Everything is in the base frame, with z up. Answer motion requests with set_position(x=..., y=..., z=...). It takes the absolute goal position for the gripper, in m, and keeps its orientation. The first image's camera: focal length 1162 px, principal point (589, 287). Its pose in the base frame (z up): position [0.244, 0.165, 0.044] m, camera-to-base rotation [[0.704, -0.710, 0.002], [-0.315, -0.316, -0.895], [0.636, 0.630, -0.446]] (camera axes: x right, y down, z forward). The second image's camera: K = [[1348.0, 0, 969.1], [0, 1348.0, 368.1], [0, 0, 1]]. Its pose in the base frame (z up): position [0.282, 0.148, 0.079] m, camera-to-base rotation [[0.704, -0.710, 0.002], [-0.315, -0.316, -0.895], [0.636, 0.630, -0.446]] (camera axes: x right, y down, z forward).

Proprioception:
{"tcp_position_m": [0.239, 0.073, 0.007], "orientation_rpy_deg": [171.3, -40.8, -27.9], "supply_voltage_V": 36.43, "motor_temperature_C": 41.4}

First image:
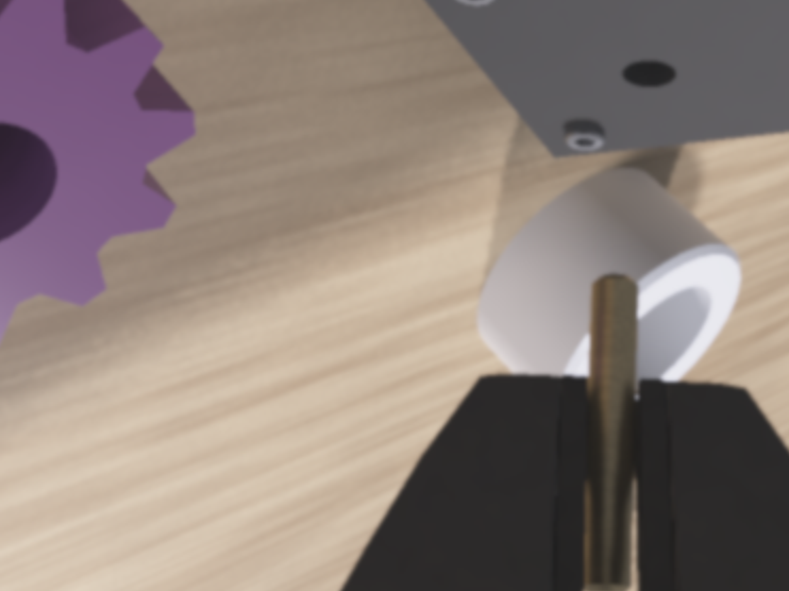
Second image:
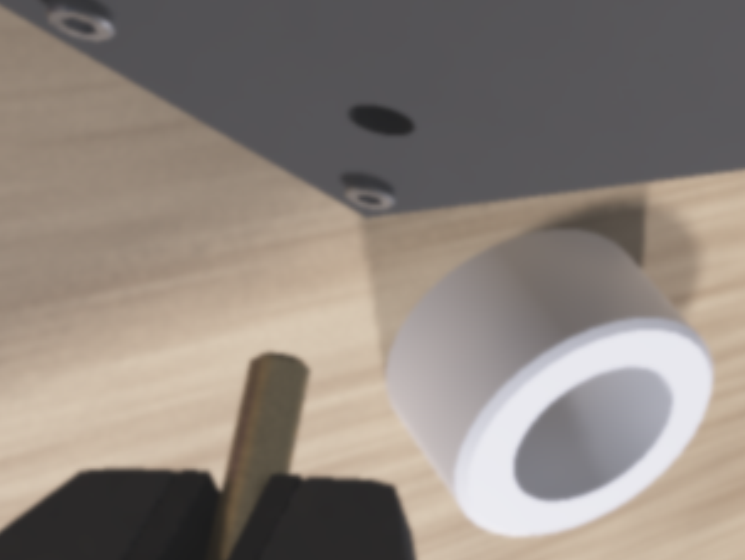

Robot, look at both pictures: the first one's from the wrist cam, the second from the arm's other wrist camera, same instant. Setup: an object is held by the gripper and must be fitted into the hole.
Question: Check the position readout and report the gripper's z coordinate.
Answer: 0.007 m

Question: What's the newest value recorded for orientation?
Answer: [171.3, -40.8, -27.9]
